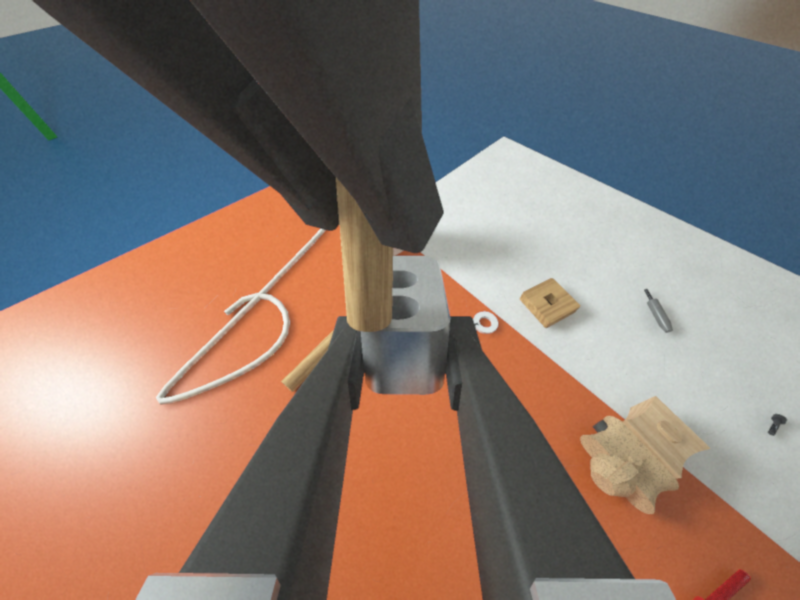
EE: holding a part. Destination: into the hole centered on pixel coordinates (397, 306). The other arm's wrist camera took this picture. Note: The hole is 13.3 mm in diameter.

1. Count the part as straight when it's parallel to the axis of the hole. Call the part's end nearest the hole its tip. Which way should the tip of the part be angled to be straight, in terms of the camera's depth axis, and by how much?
Toward the camera, 2.4°
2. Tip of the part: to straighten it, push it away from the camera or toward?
Toward
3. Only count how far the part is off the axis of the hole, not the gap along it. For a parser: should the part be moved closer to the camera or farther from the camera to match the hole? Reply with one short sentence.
It should be moved farther from the camera.
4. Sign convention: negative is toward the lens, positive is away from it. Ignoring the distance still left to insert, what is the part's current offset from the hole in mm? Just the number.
-6.4
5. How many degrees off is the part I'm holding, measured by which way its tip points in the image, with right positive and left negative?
-2.0°
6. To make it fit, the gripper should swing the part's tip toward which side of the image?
Right
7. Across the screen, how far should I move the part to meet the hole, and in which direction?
8.3 mm to the right
